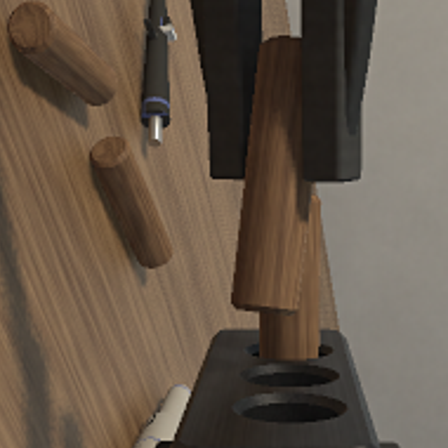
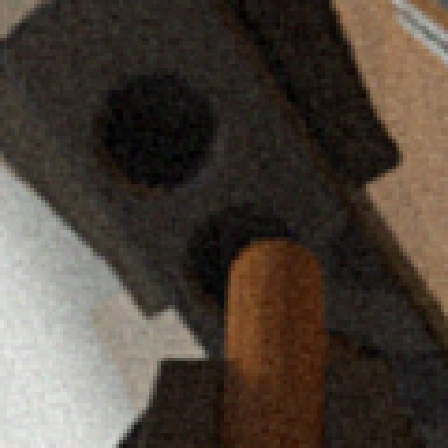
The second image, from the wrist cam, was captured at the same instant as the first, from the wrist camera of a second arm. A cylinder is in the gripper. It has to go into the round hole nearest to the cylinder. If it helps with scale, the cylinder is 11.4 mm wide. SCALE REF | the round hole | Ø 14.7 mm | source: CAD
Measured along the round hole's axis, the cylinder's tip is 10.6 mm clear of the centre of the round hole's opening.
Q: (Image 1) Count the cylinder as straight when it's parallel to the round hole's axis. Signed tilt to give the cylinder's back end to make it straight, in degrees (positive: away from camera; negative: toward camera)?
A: -9.8°
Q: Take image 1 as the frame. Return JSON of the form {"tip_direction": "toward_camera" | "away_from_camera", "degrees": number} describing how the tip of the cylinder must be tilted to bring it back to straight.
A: {"tip_direction": "away_from_camera", "degrees": 9.8}
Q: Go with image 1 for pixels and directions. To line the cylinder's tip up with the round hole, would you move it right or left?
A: right
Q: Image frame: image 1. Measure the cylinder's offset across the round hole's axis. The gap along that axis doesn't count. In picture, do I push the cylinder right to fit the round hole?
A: Yes
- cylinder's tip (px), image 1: [263, 312]
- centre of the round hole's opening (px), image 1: [289, 374]
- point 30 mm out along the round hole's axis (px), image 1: [291, 194]
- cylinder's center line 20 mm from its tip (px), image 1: [277, 192]
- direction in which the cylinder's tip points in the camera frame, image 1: [-0.12, 0.99, 0.11]
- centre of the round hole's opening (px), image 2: [248, 266]
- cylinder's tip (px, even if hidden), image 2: [277, 276]
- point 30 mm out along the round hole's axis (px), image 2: [241, 351]
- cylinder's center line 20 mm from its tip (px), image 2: [274, 366]
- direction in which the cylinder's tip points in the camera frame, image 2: [0.00, -0.54, 0.84]
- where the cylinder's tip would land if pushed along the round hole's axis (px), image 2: [277, 249]
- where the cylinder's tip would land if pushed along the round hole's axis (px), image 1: [263, 374]
